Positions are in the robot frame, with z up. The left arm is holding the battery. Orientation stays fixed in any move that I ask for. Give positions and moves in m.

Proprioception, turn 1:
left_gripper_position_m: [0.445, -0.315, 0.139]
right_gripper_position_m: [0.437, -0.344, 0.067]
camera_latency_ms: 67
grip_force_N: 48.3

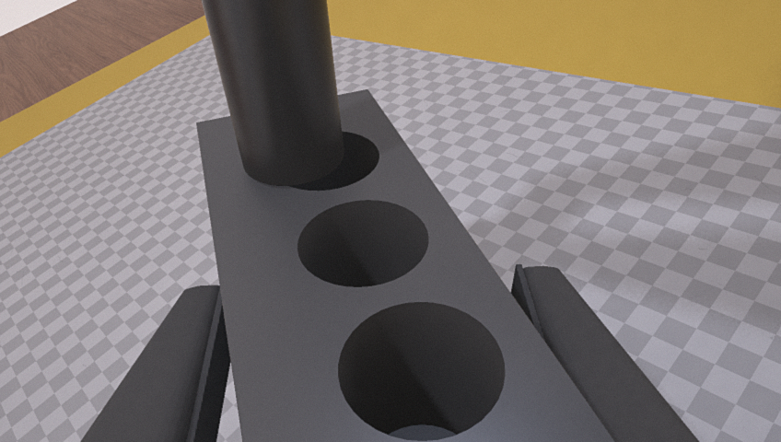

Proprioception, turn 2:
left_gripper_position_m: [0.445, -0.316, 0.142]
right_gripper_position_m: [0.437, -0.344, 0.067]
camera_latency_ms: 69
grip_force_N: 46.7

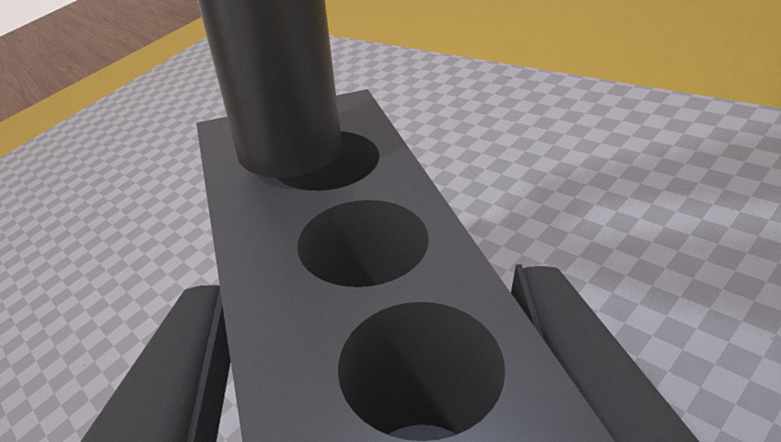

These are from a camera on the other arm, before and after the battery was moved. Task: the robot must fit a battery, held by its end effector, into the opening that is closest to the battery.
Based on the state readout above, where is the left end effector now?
[0.445, -0.316, 0.142]
